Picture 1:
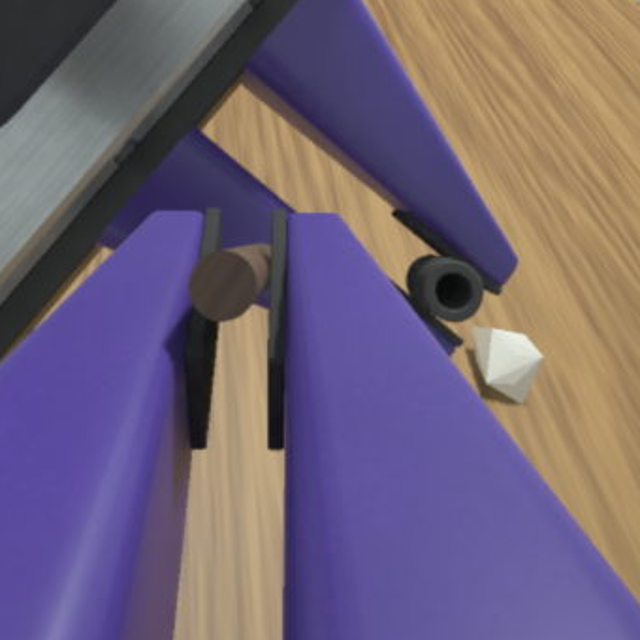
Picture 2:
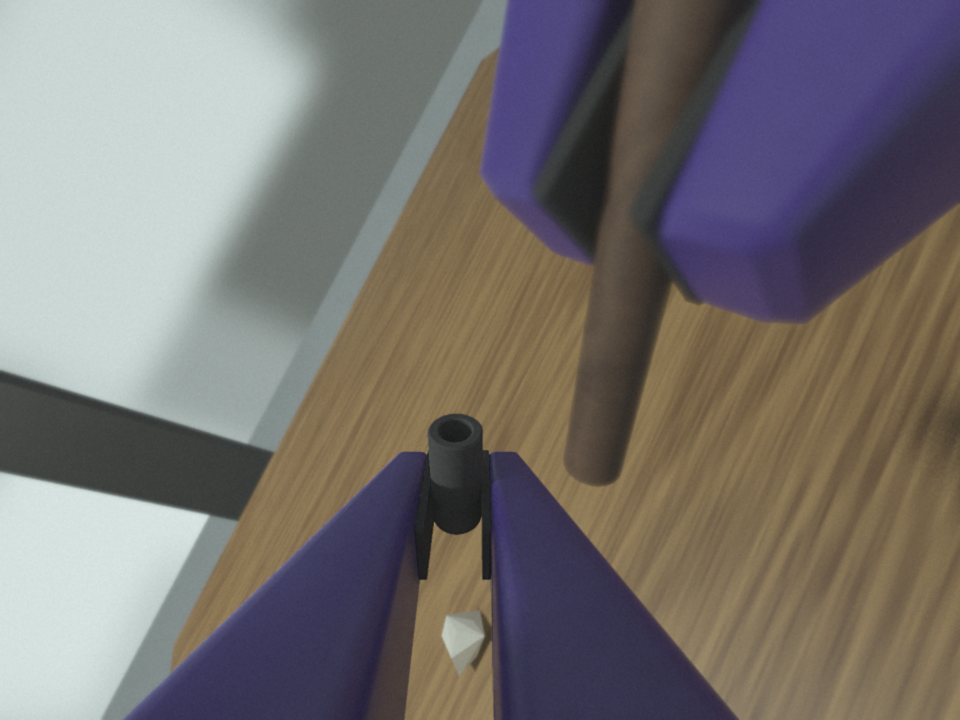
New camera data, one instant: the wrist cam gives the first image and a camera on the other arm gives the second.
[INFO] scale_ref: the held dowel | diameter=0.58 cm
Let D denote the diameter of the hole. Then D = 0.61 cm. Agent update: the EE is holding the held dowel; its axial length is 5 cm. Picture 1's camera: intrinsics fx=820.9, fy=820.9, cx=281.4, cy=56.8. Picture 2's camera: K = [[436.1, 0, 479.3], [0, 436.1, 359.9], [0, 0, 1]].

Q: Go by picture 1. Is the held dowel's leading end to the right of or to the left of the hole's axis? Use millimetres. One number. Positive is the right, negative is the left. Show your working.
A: Tip at (260, 263), hole at (453, 291)
Gap along the axis ≈ 19.5 mm
Pushed straight in, it lands at (265, 257)
Its miss has a component of 187.7 px to the left
Scale that way ≈ 6.0 px/mm
Offset = 187.7 / 6.0 = 31.3 mm
=> -31.3

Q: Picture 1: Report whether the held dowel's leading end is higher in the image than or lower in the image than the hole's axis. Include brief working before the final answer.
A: Tip at (260, 263), hole at (453, 291)
Gap along the axis ≈ 19.5 mm
Pushed straight in, it lands at (265, 257)
Its miss has a component of 33.9 px toward the top of the picture
Scale that way ≈ 6.19 px/mm
Offset = 33.9 / 6.19 = 5.5 mm
=> higher

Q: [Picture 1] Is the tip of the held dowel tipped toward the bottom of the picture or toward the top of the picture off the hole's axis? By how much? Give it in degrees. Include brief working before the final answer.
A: Tip at (260, 263)
50 mm back along its center line: (223, 285)
If it were straight, that would be at (234, 297)
The difference has a component of 11.8 px toward the top of the picture
At about 12.22 px/mm, that's 11.8 / 12.22 = 1.0 mm
Its rear end leans asin(1.0 / 50) = 1° that way, so its tip points toward the bottom of the picture
=> down, 1°

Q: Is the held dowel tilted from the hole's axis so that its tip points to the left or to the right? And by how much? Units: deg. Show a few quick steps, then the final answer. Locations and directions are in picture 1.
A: Tip at (260, 263)
50 mm back along its center line: (223, 285)
If it were straight, that would be at (234, 297)
The difference has a component of 11.0 px to the left
At about 11.78 px/mm, that's 11.0 / 11.78 = 0.9 mm
Its rear end leans asin(0.9 / 50) = 1° that way, so its tip points to the right
=> right, 1°

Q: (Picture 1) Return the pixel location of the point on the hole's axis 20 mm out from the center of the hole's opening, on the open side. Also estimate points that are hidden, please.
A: (480, 304)

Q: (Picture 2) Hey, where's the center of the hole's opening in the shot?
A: (455, 429)

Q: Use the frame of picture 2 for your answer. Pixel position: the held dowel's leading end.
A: (592, 463)

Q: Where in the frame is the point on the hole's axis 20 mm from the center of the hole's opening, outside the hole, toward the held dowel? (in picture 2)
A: (452, 330)

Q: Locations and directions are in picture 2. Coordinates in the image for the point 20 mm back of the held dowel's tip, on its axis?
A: (630, 280)

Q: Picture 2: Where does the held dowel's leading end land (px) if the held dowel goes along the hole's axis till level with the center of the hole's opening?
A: (569, 576)
